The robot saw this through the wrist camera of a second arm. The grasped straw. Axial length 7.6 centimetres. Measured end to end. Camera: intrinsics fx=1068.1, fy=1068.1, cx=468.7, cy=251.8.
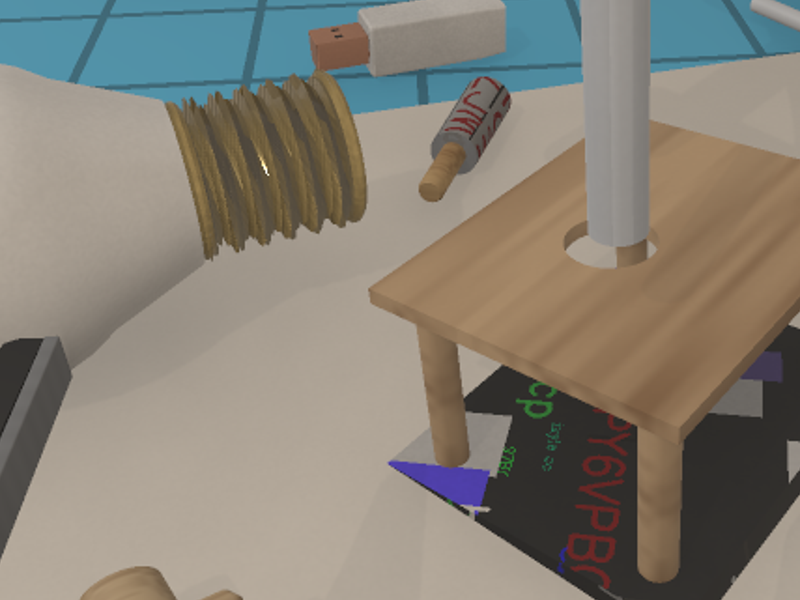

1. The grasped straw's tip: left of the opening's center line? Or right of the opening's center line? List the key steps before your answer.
Tip at [618, 229], opening at [611, 241]
Gap along the axis ≈ 16.5 mm
Pushed straight in, it lands at [619, 355]
Its miss has a component of 7.1 px right
Scale that way ≈ 8.39 px/mm
Offset = 7.1 / 8.39 = 0.8 mm
Answer: Right
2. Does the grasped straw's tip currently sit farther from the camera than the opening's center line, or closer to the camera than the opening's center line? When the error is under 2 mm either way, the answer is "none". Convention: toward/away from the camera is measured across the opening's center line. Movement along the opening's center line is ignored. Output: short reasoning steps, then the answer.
Tip at [618, 229], opening at [611, 241]
Gap along the axis ≈ 16.5 mm
Pushed straight in, it lands at [619, 355]
Its miss has a component of 113.3 px closer to the camera
Scale that way ≈ 4.88 px/mm
Offset = 113.3 / 4.88 = 23.2 mm
Answer: Closer
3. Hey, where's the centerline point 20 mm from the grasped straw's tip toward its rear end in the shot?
[615, 47]
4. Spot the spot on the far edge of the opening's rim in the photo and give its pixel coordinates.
[610, 216]
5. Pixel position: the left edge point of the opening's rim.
[563, 242]
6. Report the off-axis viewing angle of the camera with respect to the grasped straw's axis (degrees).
57 degrees
